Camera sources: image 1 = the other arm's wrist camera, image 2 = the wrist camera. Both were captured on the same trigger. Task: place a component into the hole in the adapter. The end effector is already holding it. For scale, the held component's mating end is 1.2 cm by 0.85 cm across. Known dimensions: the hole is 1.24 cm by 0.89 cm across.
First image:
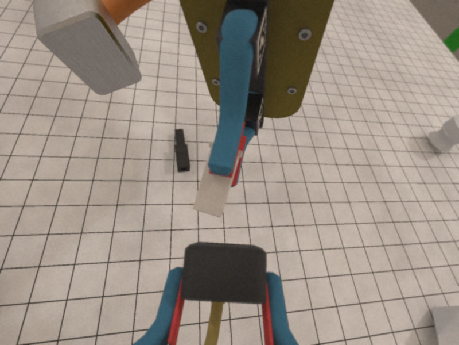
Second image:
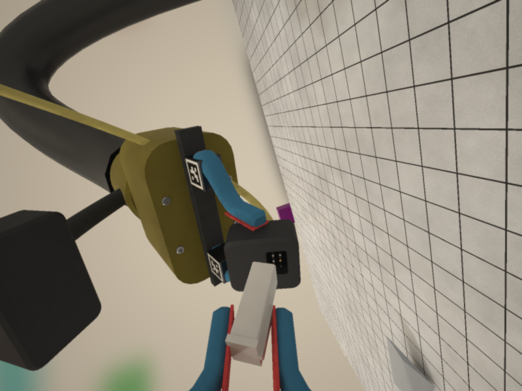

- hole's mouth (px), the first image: [221, 243]
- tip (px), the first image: [207, 211]
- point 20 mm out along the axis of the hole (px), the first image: [224, 196]
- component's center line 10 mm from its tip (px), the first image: [214, 188]
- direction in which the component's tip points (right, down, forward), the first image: [-0.28, 0.96, -0.01]
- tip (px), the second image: [265, 272]
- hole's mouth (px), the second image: [277, 263]
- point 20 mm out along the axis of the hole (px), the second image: [279, 300]
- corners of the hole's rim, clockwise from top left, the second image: [265, 252], [286, 250], [288, 273], [268, 275]
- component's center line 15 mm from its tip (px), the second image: [255, 311]
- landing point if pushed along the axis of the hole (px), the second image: [265, 251]
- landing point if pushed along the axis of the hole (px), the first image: [205, 243]
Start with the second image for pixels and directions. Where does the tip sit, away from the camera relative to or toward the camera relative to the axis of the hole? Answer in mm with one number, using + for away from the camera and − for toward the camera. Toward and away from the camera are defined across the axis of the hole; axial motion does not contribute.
-6
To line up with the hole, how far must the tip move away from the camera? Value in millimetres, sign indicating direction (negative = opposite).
6
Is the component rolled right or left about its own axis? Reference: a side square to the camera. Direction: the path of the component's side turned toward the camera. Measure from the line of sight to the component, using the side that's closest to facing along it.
left
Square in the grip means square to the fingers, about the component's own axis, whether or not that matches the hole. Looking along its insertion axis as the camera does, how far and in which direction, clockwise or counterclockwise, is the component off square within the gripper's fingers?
It's 8.0° counterclockwise off square in the fingers.
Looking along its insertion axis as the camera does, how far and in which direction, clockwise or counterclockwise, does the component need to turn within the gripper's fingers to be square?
It needs to turn 8.0° clockwise in the fingers.
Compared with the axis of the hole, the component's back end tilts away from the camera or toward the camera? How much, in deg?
14.7° away
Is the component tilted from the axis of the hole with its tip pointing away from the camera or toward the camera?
toward
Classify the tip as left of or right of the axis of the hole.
left
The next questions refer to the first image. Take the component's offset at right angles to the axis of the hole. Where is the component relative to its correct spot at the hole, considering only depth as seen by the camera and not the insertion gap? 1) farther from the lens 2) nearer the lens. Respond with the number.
2
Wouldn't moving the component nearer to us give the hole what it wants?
No
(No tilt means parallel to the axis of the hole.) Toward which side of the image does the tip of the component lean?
Left
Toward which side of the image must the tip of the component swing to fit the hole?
Right
